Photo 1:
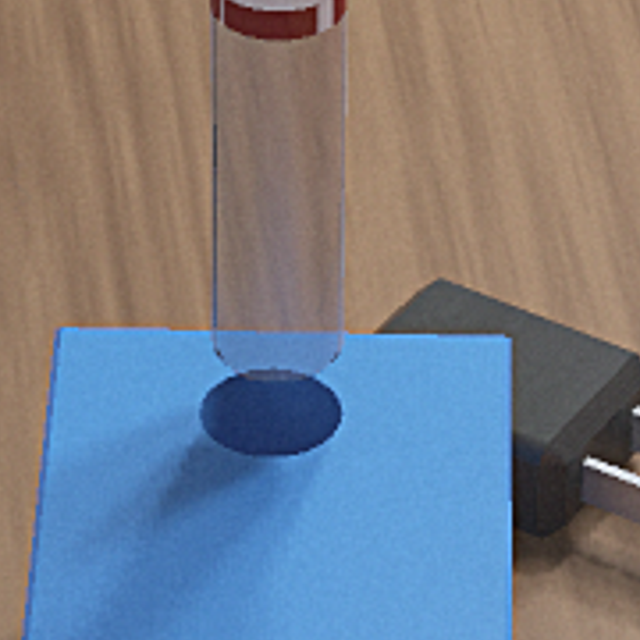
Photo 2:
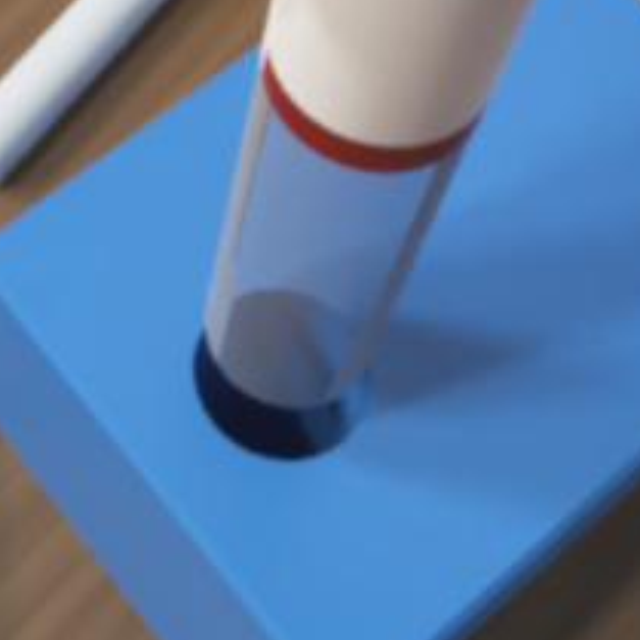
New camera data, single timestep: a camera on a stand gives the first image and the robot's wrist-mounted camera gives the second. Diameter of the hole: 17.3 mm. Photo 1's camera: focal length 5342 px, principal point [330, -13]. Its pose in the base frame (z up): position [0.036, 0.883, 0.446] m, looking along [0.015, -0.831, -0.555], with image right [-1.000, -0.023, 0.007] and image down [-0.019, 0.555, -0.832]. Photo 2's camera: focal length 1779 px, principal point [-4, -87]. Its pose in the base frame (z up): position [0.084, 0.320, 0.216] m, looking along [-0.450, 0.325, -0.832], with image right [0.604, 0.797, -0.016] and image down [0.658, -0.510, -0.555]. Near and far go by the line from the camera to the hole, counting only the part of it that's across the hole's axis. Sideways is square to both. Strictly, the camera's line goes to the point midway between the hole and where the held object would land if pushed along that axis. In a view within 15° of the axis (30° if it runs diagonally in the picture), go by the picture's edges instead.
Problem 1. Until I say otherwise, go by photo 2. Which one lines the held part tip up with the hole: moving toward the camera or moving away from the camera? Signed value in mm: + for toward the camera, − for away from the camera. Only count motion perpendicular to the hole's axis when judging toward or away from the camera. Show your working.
Photo 2: lower end at [288, 328], hole at [281, 372]
Photo 1: lower end at [277, 346], hole at [271, 412]
Let g be the gap along the axis, d the offset away from photo 2's camera, and s the offset to the right in photo 2
s ≈ -0.7 mm
In photo 2 it looks 4.0 mm out along the axis: 0.35 g + 0.93 d = 4.0
In photo 1 it looks 7.9 mm out along the axis: 0.78 g - 0.55 d - 0.29 s = 7.9
Solving: g = 10.2 mm, d = 0.5 mm
Answer: +0.5
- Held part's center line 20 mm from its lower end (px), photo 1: [278, 211]
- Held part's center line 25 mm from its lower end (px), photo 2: [325, 217]
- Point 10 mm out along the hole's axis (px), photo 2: [293, 335]
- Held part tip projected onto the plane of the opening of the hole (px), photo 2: [276, 366]
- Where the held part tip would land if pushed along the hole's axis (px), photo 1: [277, 413]
